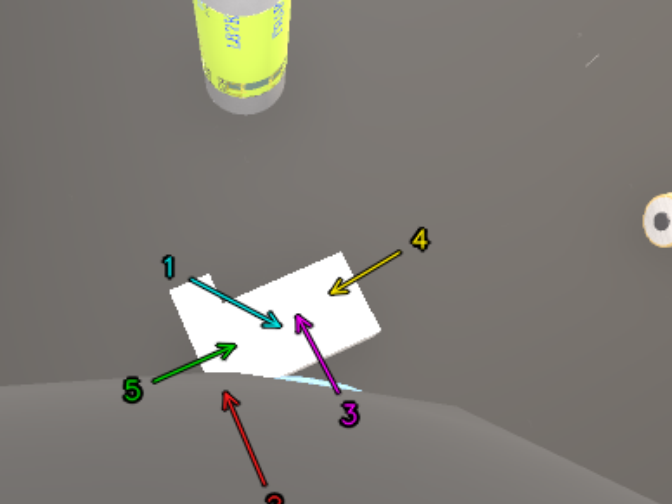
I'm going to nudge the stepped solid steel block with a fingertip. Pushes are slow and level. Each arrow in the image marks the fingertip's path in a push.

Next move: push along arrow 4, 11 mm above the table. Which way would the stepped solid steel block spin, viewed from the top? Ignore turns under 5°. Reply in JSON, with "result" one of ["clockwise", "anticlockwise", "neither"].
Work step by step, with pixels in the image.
The push goes from (399, 252) to (331, 292).
In the image, it goes mostly left.
The center of mass is at (258, 333).
The push's line passes through the center of mass.
Pushing left, through the center of mass, slides it with almost no turn.
Answer: {"result": "neither"}
